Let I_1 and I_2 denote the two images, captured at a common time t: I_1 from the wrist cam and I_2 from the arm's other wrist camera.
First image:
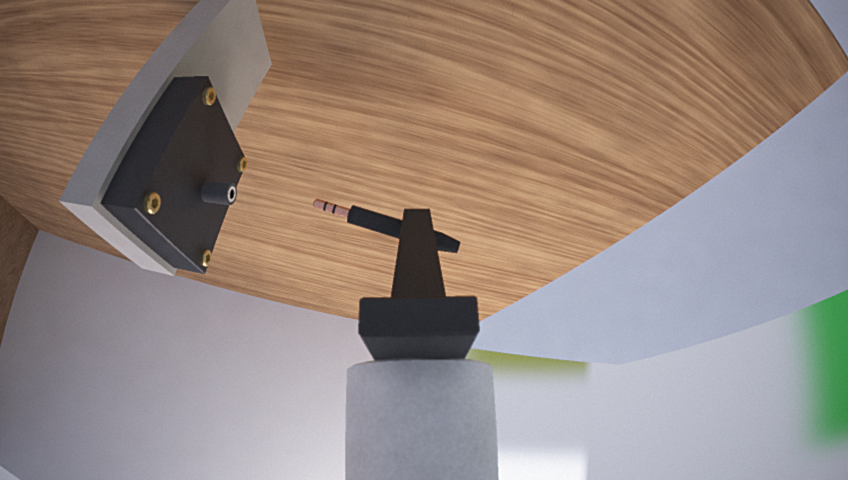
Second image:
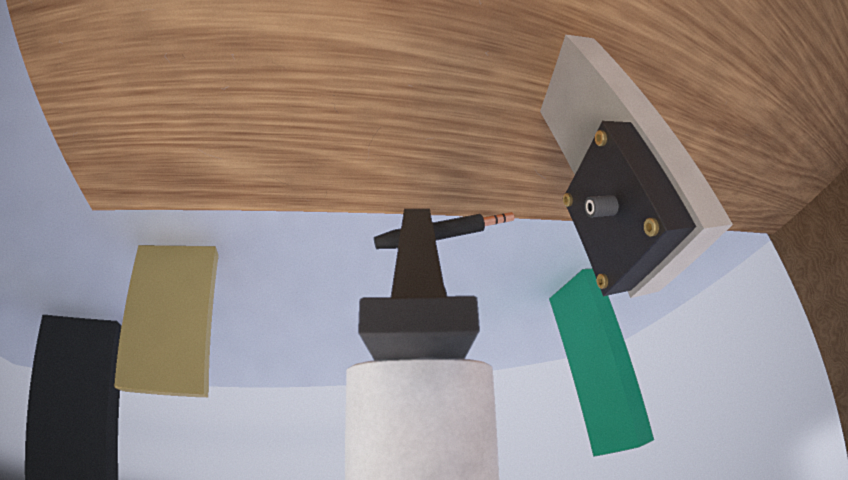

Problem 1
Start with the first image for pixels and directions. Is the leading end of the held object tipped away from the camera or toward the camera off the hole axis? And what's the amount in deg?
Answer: 1° away
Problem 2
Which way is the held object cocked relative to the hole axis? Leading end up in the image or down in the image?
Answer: up
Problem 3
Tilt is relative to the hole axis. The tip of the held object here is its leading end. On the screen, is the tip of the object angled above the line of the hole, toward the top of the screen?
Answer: Yes
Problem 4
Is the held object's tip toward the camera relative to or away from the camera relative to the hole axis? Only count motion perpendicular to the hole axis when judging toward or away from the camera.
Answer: toward
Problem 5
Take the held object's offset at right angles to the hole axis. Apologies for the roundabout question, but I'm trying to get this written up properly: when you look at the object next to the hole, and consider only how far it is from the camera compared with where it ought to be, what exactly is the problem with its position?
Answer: It's too close to the camera
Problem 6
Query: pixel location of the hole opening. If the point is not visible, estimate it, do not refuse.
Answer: [231, 194]
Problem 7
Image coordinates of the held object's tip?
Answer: [314, 202]
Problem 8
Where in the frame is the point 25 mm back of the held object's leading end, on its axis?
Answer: [379, 222]
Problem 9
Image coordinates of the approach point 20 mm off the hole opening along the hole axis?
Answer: [277, 199]
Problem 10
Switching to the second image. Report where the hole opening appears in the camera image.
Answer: [590, 207]
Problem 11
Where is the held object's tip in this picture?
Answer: [513, 216]
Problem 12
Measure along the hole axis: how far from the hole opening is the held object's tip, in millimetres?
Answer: 35.1 mm
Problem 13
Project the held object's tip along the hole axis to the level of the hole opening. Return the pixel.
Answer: [588, 209]
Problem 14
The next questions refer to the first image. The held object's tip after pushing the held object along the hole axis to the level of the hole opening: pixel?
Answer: [230, 192]
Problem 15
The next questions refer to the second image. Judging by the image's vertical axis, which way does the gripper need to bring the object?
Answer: Up
